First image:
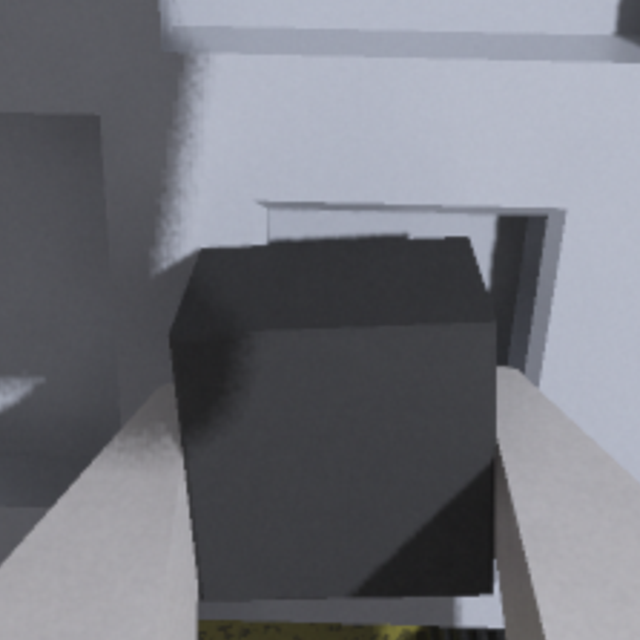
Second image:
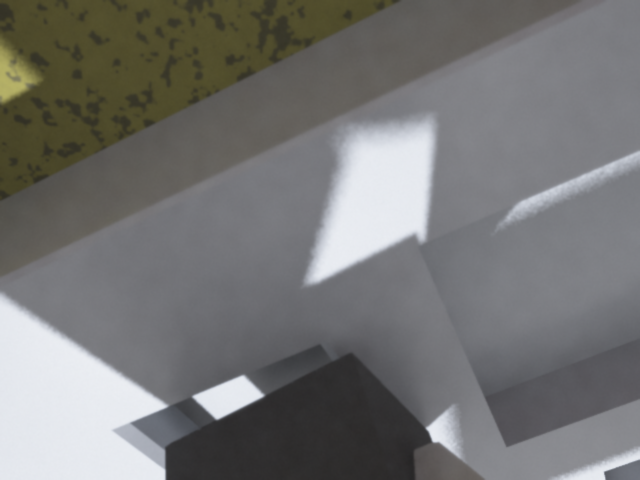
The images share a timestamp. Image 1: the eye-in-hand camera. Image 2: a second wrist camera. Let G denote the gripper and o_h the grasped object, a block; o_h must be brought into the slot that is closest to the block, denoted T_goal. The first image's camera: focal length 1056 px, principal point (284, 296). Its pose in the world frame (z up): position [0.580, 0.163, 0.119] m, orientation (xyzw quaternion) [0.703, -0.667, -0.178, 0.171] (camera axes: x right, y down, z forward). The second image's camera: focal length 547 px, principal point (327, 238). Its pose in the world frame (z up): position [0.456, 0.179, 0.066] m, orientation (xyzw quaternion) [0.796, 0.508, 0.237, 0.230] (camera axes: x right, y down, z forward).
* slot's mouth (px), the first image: (398, 340)
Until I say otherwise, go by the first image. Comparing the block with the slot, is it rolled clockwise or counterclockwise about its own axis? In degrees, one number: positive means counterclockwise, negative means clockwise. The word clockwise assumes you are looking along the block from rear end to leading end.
5
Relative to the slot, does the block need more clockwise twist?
Yes.
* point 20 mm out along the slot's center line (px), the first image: (414, 453)
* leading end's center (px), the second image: (308, 435)
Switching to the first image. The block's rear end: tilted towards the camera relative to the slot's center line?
yes
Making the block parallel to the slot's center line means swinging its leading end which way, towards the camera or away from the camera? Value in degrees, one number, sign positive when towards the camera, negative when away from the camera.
7
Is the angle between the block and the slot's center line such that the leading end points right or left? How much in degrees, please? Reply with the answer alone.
right, 1°
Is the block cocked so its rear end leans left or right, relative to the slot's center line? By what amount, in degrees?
left, 1°
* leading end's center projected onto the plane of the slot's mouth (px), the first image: (339, 351)
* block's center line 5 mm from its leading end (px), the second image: (315, 469)
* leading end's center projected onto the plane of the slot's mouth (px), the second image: (306, 423)
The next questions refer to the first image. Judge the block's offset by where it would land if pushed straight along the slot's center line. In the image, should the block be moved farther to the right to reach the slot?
Yes
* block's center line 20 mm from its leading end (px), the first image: (338, 458)
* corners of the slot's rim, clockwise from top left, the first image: (266, 214), (550, 221), (516, 451), (264, 445)
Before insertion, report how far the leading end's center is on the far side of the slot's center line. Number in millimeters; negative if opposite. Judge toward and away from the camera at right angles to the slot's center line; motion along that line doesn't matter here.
1
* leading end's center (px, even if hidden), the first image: (339, 361)
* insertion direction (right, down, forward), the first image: [0.02, -0.48, 0.88]
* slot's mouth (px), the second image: (272, 443)
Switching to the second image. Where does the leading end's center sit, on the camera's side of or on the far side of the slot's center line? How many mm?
camera's side, 4 mm
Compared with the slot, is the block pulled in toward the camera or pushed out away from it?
Pulled in
